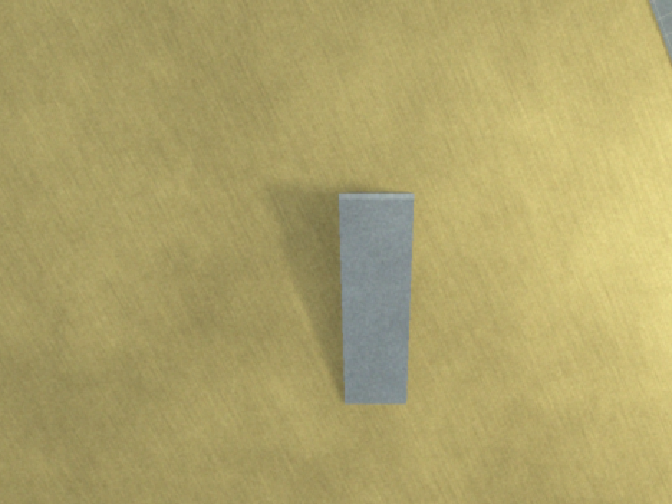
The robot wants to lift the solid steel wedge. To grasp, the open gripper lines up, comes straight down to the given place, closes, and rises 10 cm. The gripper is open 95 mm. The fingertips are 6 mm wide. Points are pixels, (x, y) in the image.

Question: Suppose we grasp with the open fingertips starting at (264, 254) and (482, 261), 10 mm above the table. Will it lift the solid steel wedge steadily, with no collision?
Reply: Yes.
